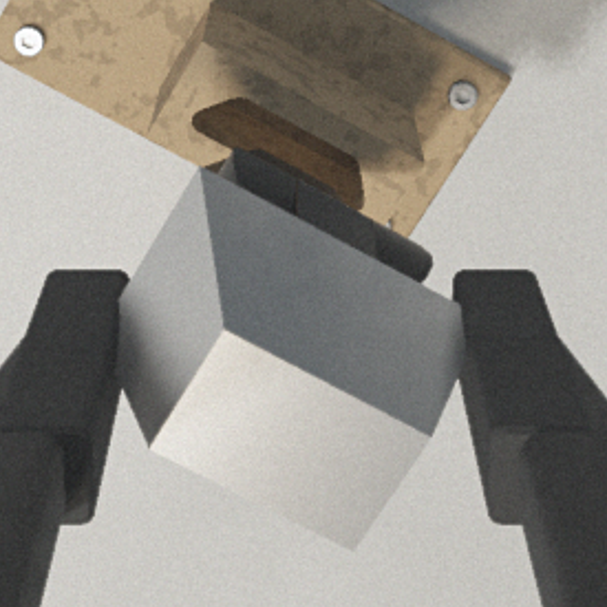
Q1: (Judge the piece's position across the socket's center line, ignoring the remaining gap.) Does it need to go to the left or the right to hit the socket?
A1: left
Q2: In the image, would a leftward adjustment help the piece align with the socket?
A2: Yes
